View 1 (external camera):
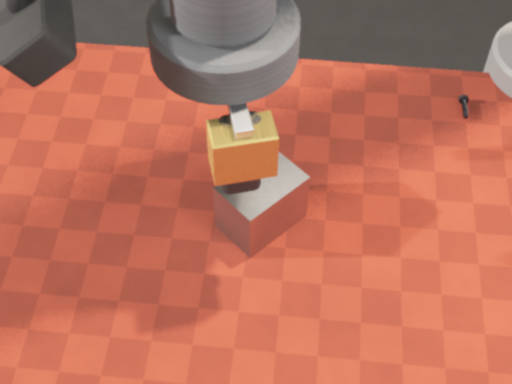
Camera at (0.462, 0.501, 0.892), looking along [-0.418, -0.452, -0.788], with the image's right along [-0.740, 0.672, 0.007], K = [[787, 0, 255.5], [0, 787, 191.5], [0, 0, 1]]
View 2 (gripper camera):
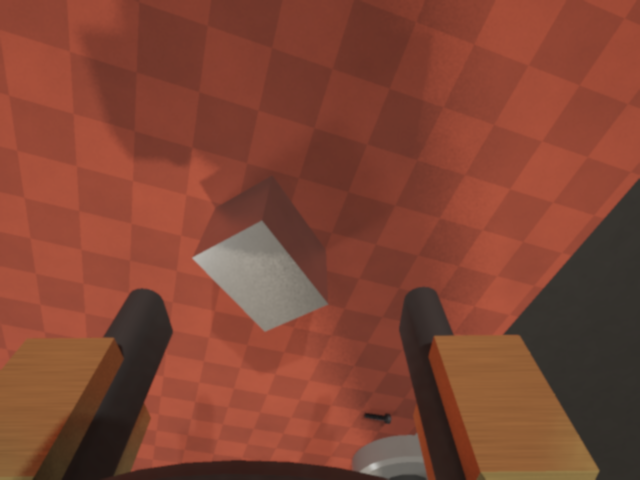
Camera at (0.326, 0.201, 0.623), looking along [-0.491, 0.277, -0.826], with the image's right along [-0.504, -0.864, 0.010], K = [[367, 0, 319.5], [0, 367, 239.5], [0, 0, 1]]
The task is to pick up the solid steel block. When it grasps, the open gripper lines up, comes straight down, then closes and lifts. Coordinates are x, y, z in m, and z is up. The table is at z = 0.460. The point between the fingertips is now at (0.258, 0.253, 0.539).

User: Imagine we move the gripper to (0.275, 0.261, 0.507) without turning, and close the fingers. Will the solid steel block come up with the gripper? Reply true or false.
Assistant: false
